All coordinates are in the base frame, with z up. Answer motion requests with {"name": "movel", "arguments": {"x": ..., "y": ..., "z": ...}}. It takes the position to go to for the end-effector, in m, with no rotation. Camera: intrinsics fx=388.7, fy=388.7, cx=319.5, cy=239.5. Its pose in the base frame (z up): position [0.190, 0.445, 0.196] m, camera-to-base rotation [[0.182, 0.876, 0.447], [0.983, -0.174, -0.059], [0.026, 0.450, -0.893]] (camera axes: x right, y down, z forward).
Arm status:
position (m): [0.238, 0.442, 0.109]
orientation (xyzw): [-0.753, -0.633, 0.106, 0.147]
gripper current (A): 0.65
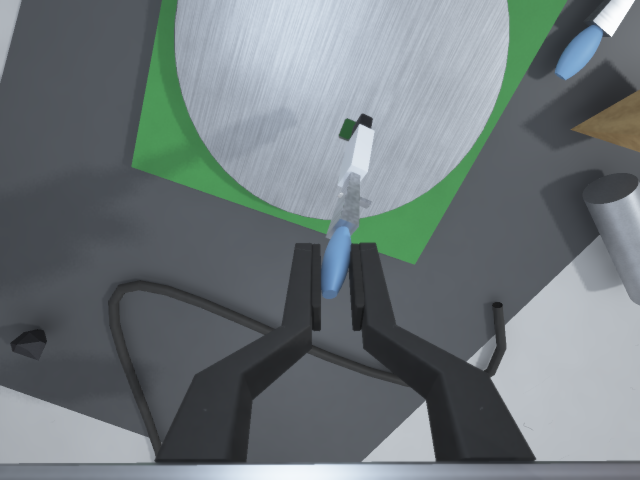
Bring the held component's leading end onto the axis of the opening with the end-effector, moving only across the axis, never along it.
{"name": "movel", "arguments": {"x": 0.244, "y": 0.438, "z": 0.109}}
